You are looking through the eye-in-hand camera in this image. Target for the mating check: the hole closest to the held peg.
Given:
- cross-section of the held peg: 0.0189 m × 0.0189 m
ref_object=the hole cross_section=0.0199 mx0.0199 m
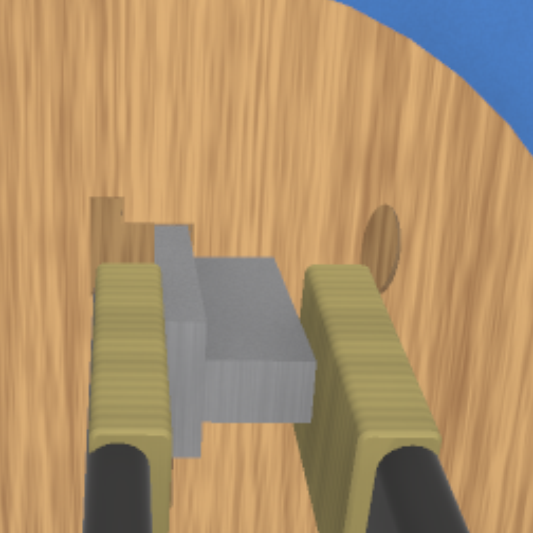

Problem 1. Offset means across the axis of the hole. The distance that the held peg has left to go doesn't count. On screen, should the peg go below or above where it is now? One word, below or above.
below

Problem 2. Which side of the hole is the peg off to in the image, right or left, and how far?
Right, 10.6 mm

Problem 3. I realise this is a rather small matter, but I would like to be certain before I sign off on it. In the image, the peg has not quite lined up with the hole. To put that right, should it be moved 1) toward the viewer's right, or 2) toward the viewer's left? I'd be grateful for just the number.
2

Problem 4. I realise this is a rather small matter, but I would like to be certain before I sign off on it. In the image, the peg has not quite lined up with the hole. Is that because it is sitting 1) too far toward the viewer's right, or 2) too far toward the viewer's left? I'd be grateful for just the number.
1

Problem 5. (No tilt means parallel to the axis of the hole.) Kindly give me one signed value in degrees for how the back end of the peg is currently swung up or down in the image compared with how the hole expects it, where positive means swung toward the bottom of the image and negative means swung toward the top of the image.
+3°

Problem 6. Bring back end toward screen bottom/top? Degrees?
Toward screen top, 3°
